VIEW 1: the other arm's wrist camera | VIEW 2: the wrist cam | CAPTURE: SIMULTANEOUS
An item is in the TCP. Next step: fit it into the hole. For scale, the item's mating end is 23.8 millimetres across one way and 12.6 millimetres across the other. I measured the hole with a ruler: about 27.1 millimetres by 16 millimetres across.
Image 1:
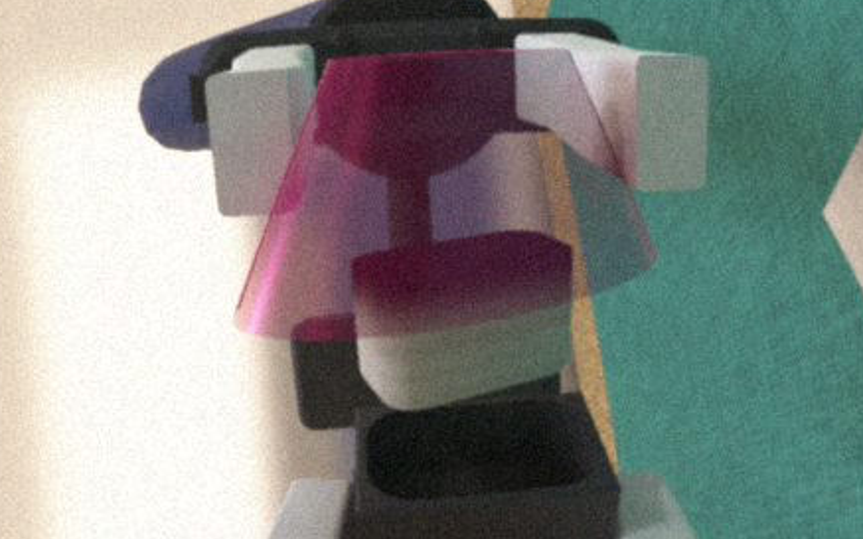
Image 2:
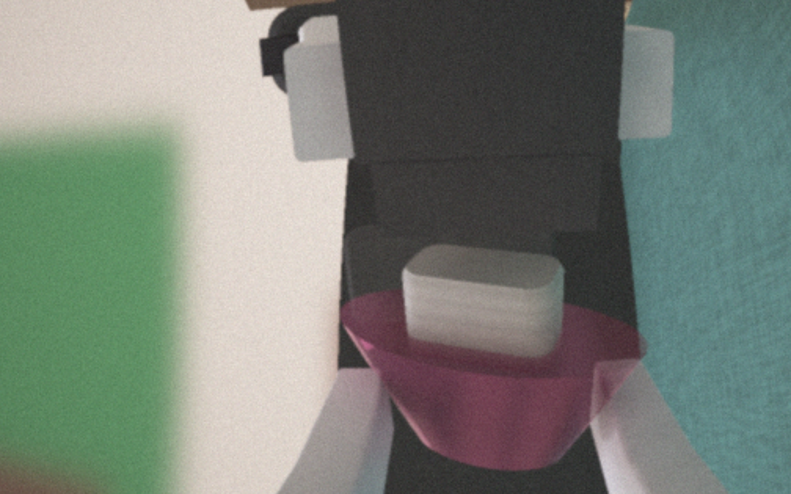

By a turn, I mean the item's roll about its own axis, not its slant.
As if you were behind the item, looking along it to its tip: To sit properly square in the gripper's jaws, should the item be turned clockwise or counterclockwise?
clockwise
